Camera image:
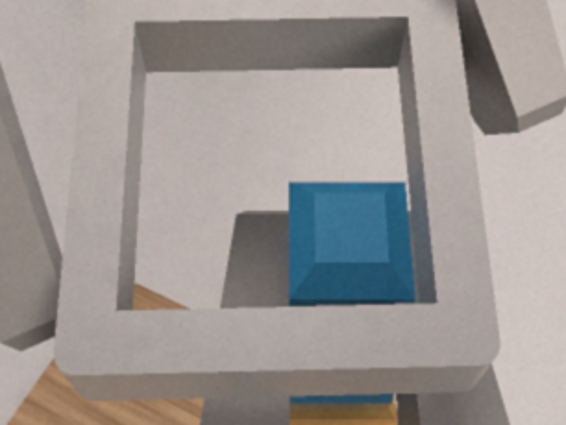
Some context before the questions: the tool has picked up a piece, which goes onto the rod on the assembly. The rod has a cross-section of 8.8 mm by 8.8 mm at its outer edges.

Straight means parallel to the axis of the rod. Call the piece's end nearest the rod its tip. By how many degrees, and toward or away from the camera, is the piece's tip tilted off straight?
7 degrees, away from the camera.
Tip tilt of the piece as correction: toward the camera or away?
As correction, the tip should be tilted 7° toward the camera.
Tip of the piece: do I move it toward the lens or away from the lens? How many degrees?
Toward the lens, 7°
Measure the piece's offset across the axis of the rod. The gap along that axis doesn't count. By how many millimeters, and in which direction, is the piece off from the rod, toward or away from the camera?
1.3 mm away from the camera
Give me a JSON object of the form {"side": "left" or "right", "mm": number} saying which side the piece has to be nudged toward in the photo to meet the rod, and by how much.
{"side": "right", "mm": 5.5}
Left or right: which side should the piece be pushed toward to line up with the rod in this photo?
right
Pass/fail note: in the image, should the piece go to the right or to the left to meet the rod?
To the right
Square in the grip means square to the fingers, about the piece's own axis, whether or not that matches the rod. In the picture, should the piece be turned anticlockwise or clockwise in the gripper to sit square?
anticlockwise
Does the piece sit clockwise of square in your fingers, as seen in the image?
Yes
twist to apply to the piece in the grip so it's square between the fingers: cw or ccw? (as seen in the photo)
ccw
